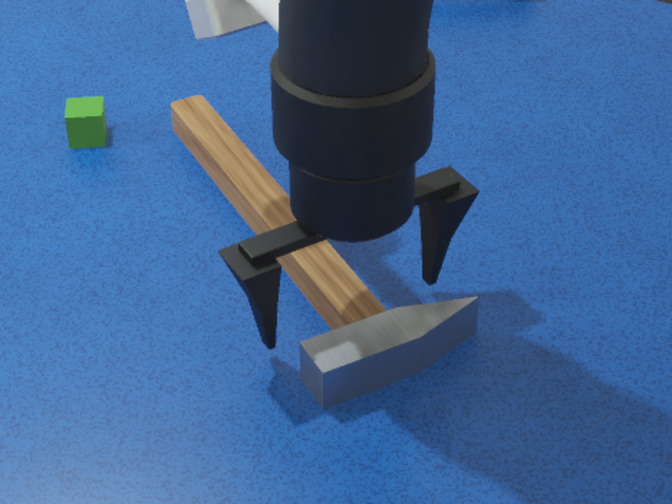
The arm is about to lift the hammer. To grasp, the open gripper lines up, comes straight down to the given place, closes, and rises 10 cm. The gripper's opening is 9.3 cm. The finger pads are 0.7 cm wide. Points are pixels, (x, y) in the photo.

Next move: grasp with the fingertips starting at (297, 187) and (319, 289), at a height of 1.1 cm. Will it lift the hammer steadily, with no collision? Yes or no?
No
